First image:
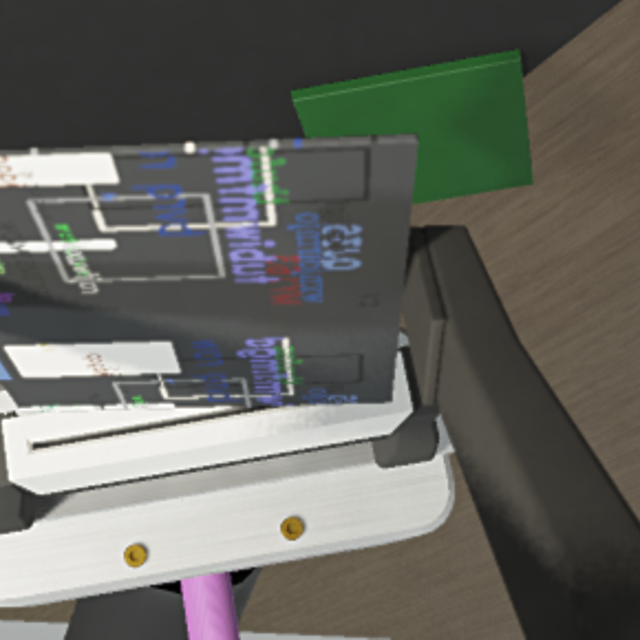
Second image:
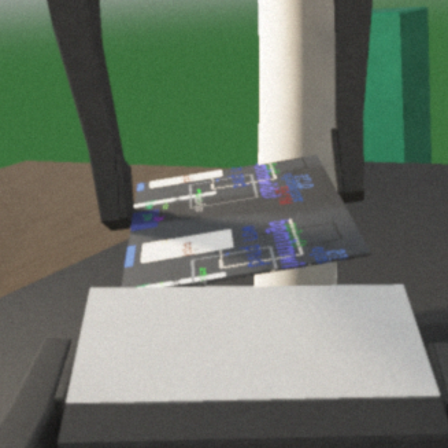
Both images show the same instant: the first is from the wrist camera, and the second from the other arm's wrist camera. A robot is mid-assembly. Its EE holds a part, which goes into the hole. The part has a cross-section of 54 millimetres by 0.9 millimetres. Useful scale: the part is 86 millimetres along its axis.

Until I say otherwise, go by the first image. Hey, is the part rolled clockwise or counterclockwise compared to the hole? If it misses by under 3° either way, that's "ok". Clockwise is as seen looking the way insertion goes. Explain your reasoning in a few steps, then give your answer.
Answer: Across its leading end, its midline runs from (31, 409) to (382, 400)
Matched to the hole, that would run from (31, 436) to (378, 374)
So it's rolled about 9° clockwise
Final answer: clockwise

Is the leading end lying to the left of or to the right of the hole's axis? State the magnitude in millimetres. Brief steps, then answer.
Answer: Leading end at (205, 405), hole at (207, 415)
Gap along the axis ≈ 12.0 mm
Pushed straight in, it lands at (207, 414)
Its miss has a component of 0.2 px left
Scale that way ≈ 6.53 px/mm
Offset = 0.2 / 6.53 = 0.0 mm
Final answer: 0.0 mm

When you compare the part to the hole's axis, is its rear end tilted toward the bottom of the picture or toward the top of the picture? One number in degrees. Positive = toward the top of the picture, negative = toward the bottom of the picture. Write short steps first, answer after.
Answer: Leading end at (205, 405)
50 mm back along its center line: (169, 283)
If it were straight, that would be at (194, 353)
The difference has a component of 71.3 px toward the top of the picture
At about 8.7 px/mm, that's 71.3 / 8.7 = 8.2 mm
Its rear end leans asin(8.2 / 50) = 9° that way, so its leading end points toward the bottom of the picture
Final answer: 9

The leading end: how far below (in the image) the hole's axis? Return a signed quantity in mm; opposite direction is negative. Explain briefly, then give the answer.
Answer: Leading end at (205, 405), hole at (207, 415)
Gap along the axis ≈ 12.0 mm
Pushed straight in, it lands at (207, 414)
Its miss has a component of 0.9 px toward the top of the picture
Scale that way ≈ 6.63 px/mm
Offset = 0.9 / 6.63 = 0.1 mm
Final answer: -0.1

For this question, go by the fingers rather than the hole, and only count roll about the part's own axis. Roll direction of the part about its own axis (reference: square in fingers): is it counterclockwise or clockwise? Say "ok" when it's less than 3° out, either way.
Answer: ok

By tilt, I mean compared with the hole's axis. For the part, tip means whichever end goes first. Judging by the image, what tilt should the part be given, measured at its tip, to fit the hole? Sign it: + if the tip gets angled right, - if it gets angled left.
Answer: -3°

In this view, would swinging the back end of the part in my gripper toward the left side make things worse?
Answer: Yes
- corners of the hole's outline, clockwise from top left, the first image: (37, 440), (373, 382), (375, 390), (38, 448)
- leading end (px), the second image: (246, 275)
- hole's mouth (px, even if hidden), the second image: (248, 305)
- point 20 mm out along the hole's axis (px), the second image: (245, 255)
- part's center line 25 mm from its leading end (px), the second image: (239, 237)
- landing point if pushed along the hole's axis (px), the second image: (248, 306)
